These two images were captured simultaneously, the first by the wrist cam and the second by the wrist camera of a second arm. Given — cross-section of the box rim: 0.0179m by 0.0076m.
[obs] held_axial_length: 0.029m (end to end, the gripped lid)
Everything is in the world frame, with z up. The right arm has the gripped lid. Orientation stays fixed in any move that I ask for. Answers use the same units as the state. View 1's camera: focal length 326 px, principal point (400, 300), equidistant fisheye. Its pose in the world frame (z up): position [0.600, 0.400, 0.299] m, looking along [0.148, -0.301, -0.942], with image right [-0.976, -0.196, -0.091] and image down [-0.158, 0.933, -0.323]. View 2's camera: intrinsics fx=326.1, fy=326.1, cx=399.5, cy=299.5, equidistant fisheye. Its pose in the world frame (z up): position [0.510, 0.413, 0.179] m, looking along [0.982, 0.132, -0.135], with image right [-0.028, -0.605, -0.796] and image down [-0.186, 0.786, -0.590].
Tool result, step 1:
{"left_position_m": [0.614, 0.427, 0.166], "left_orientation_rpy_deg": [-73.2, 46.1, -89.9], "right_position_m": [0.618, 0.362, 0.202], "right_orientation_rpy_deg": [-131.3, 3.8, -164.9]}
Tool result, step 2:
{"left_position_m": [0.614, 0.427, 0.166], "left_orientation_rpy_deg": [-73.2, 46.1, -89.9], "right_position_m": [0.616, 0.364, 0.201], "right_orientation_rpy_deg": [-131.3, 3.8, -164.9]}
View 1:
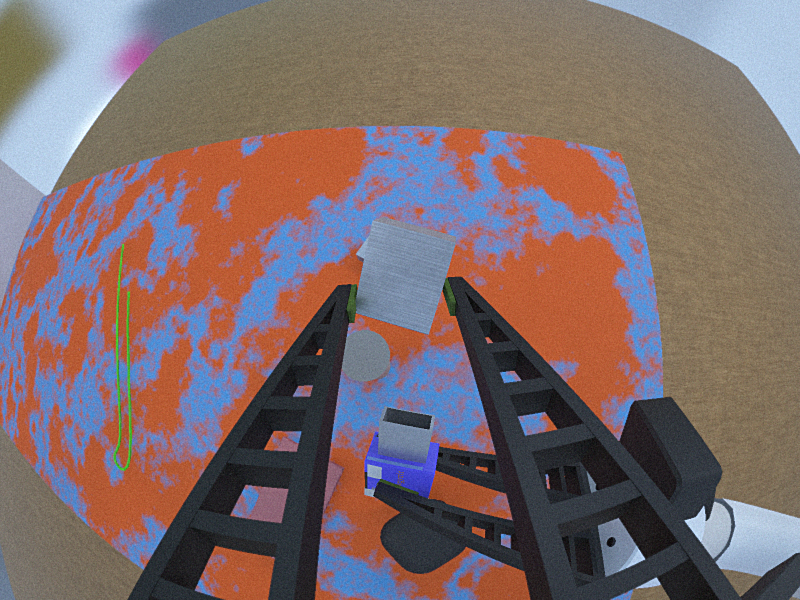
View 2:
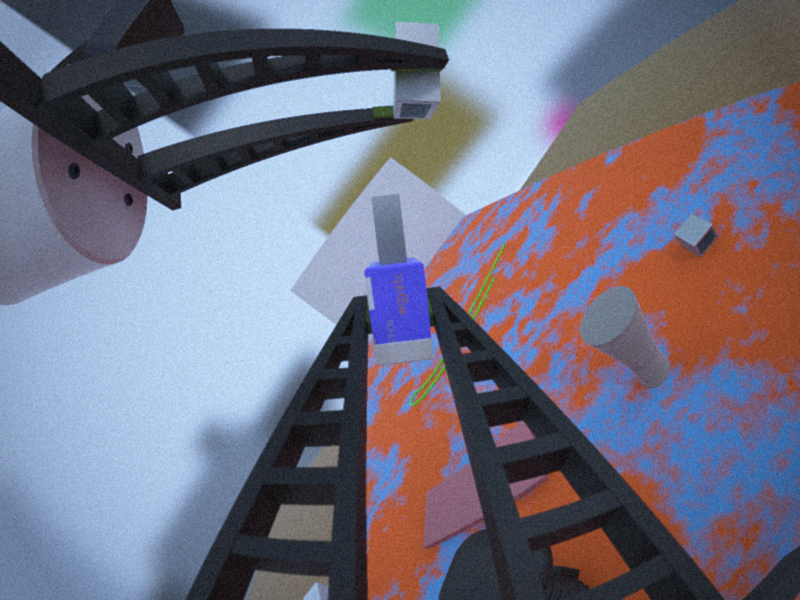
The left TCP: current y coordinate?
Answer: 0.427
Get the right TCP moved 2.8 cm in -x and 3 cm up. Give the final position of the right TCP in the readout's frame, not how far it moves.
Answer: [0.588, 0.364, 0.231]
